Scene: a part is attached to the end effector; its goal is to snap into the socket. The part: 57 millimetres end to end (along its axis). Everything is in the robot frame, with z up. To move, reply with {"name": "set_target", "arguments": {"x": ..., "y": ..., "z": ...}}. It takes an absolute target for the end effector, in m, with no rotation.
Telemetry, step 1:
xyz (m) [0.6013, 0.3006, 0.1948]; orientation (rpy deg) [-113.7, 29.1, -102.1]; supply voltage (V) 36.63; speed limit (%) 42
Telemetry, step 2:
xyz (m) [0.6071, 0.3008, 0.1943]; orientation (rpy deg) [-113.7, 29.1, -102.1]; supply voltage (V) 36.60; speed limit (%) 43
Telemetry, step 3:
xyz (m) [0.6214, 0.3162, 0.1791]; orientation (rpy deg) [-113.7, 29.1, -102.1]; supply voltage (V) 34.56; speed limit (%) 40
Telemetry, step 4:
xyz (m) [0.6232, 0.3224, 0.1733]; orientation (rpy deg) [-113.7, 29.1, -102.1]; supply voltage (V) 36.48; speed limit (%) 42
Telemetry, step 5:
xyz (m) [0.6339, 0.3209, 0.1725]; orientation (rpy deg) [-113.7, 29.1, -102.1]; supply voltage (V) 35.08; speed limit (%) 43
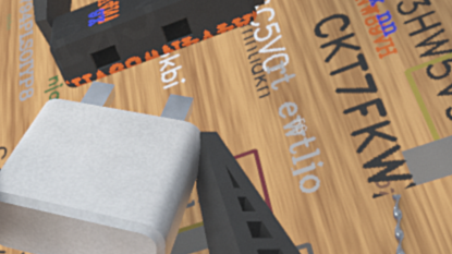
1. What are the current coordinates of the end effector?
[0.6339, 0.3209, 0.1725]

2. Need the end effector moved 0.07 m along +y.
{"name": "set_target", "arguments": {"x": 0.6339, "y": 0.3909, "z": 0.1725}}
